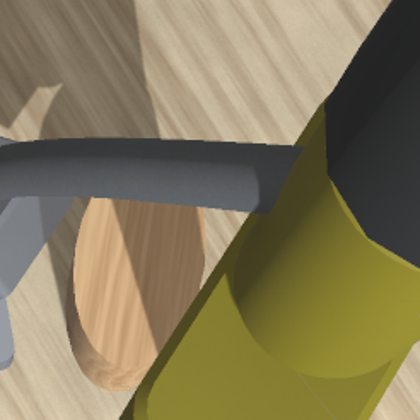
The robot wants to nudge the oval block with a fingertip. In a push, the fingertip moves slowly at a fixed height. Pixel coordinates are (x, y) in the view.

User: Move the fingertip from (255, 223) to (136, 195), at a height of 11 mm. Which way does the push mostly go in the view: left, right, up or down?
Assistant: left

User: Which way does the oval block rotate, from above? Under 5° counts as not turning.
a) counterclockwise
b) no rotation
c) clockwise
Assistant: a
